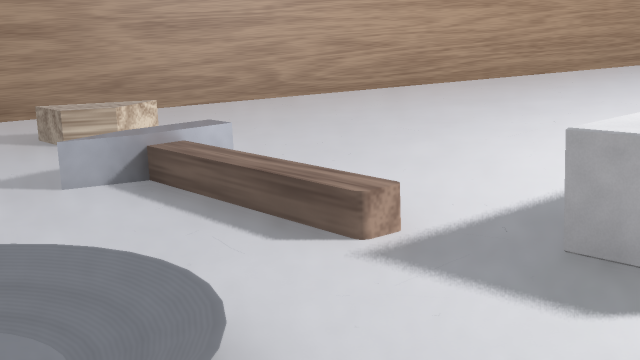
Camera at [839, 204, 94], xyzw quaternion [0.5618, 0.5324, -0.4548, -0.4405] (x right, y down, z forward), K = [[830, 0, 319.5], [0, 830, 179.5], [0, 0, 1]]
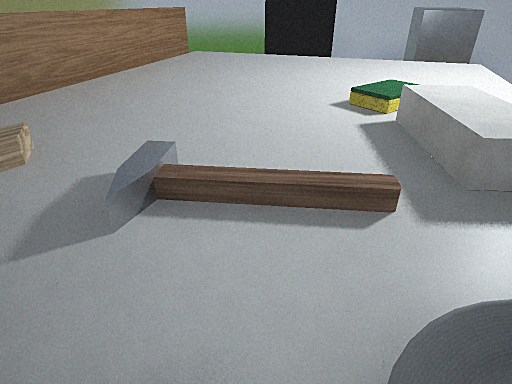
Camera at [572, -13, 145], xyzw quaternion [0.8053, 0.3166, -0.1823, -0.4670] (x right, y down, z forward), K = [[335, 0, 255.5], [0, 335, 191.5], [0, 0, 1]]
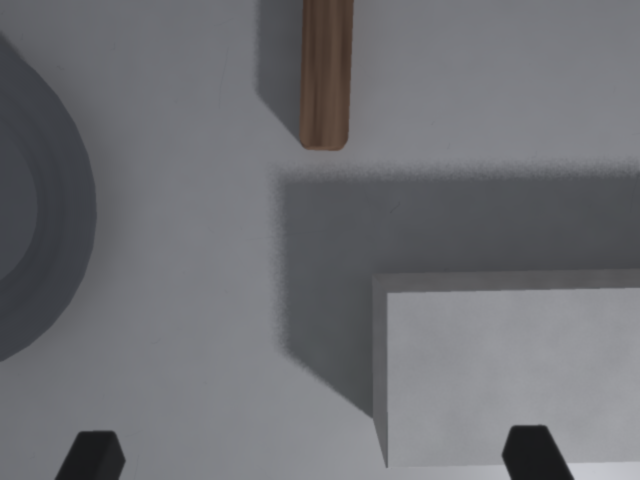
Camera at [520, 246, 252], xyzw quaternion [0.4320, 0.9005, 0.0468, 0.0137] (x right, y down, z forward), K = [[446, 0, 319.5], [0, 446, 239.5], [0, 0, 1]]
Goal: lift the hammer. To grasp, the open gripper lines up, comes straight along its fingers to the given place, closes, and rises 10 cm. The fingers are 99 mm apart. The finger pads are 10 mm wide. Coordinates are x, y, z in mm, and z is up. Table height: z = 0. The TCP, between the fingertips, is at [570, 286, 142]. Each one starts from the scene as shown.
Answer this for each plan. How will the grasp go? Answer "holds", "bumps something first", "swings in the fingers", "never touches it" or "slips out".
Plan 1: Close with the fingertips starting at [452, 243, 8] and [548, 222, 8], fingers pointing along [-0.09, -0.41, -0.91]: slips out
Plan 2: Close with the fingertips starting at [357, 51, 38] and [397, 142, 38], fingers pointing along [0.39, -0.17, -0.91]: never touches it
